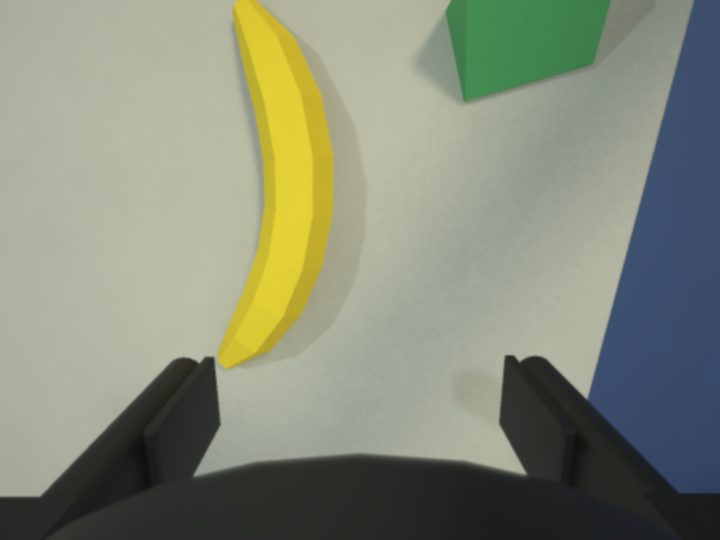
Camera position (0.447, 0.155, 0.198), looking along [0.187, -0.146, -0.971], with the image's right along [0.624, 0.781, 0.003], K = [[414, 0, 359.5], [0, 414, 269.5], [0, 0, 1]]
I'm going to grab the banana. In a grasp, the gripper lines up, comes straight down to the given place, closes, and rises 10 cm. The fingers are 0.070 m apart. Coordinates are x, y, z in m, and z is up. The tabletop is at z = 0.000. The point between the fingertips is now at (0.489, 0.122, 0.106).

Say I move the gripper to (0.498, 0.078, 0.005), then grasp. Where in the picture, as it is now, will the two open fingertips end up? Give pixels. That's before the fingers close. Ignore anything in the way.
(233, 348) and (372, 347)

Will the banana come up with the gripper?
No.

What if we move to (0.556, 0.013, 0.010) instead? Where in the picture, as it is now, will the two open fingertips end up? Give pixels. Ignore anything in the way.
(214, 499) and (344, 498)

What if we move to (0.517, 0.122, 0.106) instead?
(291, 465) and (560, 464)

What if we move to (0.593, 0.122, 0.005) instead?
(415, 429) and (547, 429)
